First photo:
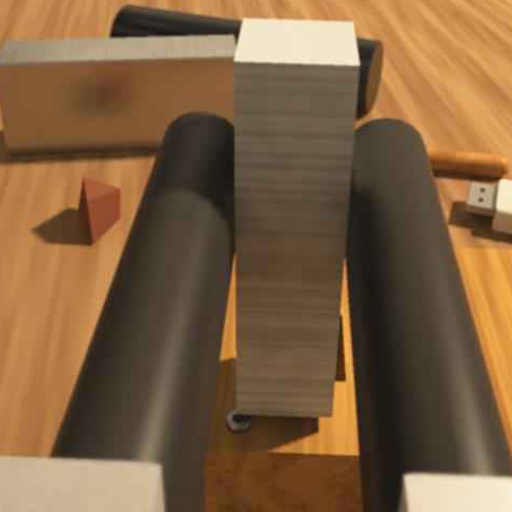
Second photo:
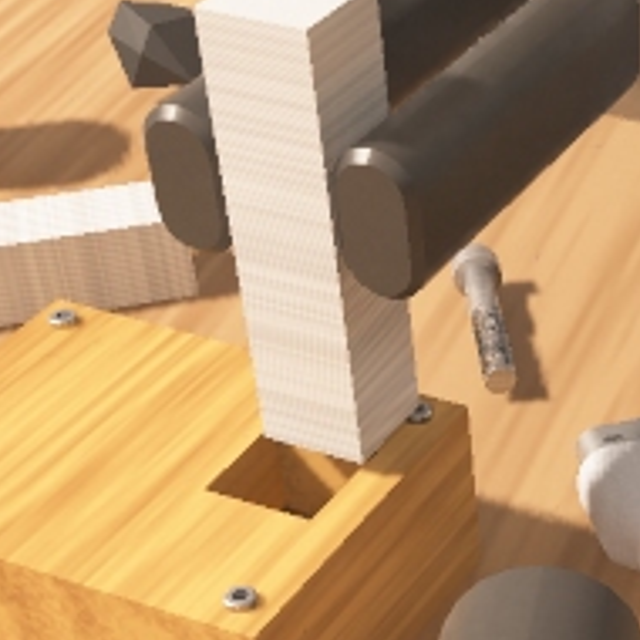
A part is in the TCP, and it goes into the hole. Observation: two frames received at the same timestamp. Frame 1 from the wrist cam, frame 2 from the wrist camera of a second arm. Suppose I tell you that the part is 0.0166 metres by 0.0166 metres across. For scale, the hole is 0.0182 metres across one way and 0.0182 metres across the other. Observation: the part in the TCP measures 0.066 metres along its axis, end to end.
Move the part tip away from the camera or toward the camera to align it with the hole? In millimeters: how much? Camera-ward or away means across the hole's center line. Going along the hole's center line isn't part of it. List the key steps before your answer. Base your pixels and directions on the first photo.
The first photo: tip at [285, 379], hole at [298, 344]
The second photo: tip at [343, 420], hole at [291, 470]
Let g be the gap along the axis, d the offset away from the first photo's camera, and s the offset to the right in the first photo
s ≈ -2.1 mm
In the first photo it looks -6.2 mm out along the axis: 0.72 g + 0.69 d + 0.01 s = -6.2
In the second photo it looks 6.3 mm out along the axis: 0.81 g - 0.46 d + 0.36 s = 6.3
Solving: g = 2.3 mm, d = -11.3 mm
Final answer: away, 11.3 mm
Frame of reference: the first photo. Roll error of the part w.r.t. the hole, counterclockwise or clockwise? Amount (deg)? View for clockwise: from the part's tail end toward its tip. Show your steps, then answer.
Across its tip, its midline runs from [240, 377] to [331, 381]
Matched to the hole, that would run from [240, 377] to [331, 381]
So it's rolled about 0°
Final answer: 0°
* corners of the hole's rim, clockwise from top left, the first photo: [255, 311], [342, 314], [346, 381], [249, 378]
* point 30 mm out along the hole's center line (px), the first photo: [303, 219]
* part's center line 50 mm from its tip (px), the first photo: [294, 139]
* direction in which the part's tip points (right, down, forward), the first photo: [-0.03, 0.88, 0.47]
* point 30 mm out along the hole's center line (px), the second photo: [263, 293]
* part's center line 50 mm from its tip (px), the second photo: [301, 110]
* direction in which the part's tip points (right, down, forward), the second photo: [0.00, 0.77, 0.64]
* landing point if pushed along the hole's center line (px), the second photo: [344, 433]
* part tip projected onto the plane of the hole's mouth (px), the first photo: [285, 388]
